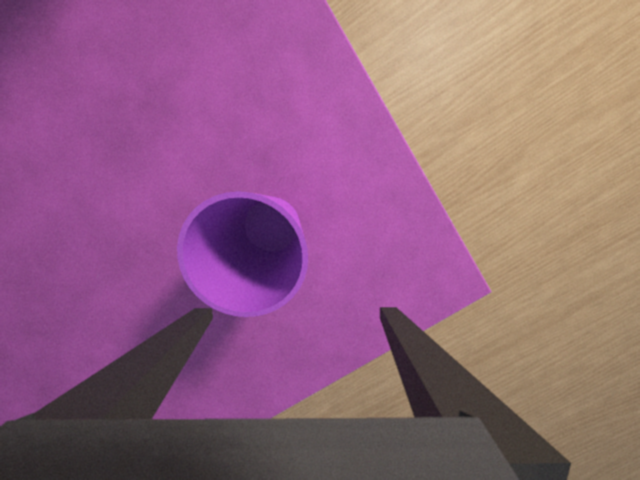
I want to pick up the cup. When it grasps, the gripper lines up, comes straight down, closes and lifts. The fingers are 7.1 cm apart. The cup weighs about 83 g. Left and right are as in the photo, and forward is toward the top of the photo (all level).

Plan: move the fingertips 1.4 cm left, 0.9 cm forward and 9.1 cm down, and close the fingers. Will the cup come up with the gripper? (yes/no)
yes

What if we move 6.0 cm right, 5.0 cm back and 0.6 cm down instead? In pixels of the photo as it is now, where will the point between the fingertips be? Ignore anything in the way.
(421, 399)

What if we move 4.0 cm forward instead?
(294, 219)

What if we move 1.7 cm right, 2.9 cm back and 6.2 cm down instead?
(330, 307)

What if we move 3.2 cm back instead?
(297, 377)

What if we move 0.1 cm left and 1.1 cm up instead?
(291, 325)

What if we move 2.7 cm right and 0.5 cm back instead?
(358, 322)

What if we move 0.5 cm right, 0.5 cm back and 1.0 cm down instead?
(307, 311)

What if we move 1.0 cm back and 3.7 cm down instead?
(301, 296)
